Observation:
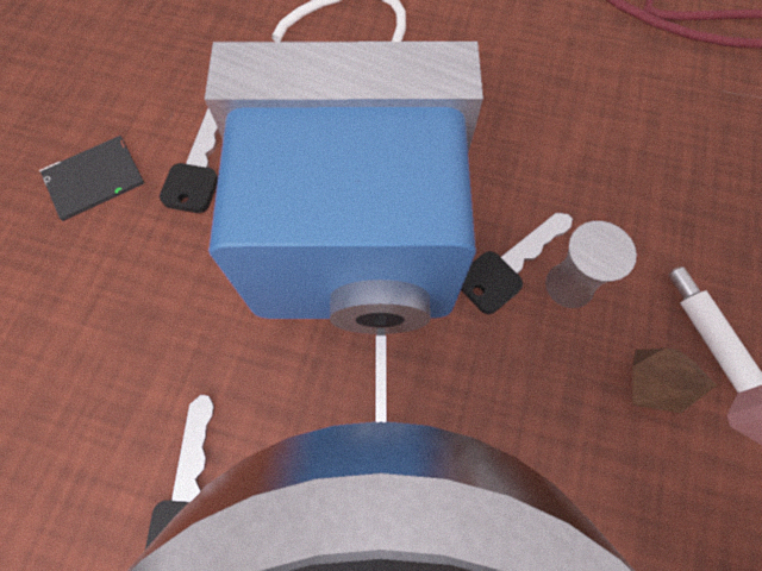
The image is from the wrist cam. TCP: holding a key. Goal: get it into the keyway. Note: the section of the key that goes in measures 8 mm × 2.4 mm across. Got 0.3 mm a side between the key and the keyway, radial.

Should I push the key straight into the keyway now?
Yes. It's lined up and straight, so guide it straight in.
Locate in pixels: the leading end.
[381, 329]
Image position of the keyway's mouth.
[380, 320]
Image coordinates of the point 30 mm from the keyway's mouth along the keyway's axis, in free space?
[380, 429]
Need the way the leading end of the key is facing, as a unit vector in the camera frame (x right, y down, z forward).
[0.00, -0.93, 0.37]
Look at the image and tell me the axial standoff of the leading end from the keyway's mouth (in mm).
2.8
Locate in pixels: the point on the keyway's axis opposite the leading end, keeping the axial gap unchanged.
[380, 329]
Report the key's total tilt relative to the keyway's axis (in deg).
0
